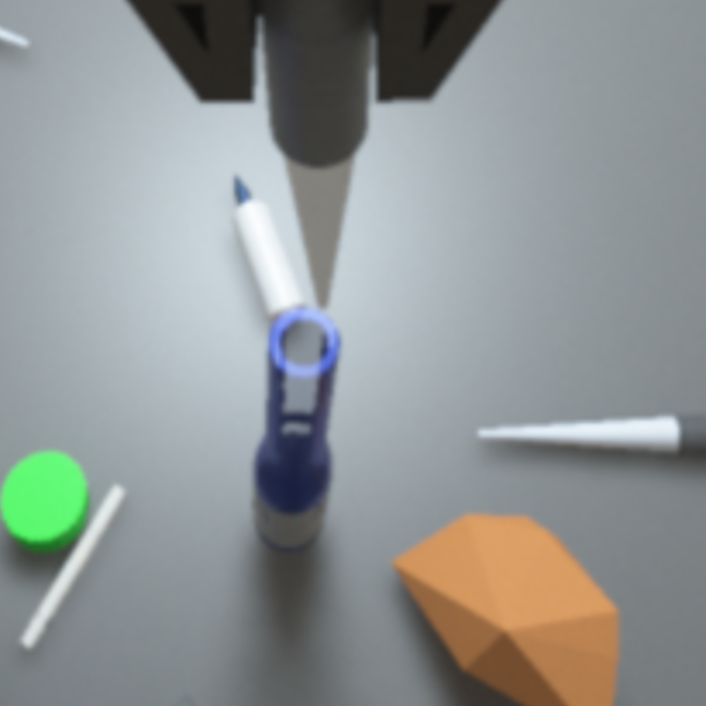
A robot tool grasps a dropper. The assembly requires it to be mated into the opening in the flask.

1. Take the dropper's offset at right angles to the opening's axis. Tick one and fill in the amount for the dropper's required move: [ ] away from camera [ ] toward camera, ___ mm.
Away from camera, 22.6 mm
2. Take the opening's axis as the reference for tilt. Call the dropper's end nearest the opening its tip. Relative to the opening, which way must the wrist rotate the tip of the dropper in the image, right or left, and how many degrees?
Left, 3 degrees
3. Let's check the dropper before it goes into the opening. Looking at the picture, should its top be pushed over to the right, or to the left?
Right
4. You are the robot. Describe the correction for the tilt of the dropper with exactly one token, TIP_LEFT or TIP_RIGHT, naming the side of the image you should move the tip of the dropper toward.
TIP_LEFT
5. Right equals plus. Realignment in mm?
-2.4 mm
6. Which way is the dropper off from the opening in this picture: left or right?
right
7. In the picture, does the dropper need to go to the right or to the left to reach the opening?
It needs to go to the left.
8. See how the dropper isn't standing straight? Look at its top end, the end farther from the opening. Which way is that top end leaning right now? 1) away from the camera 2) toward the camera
2
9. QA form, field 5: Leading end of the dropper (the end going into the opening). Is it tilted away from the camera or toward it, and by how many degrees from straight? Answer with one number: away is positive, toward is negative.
5°
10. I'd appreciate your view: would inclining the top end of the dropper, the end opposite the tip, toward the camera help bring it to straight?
No
